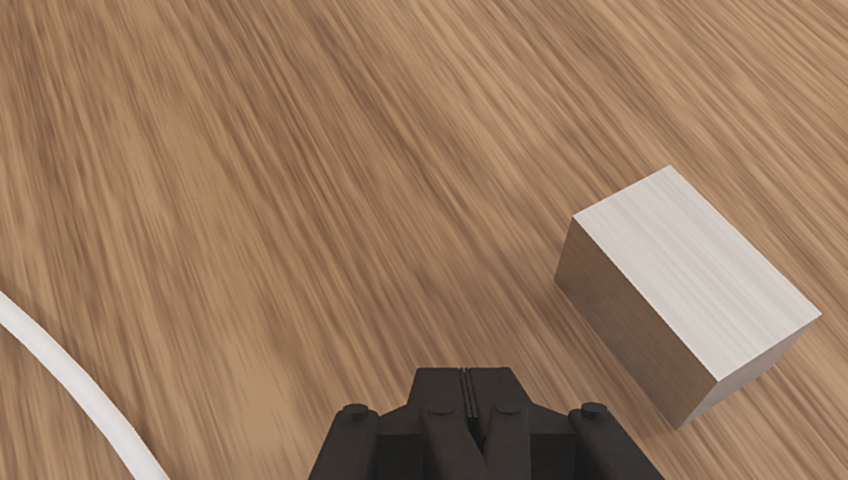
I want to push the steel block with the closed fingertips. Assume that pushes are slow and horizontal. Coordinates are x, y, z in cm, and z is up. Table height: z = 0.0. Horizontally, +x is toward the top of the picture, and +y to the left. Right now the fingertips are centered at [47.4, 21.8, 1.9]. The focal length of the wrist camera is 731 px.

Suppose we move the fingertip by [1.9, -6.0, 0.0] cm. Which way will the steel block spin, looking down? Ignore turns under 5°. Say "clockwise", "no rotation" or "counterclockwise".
counterclockwise

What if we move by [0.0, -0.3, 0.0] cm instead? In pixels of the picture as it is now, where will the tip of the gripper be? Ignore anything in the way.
[476, 411]
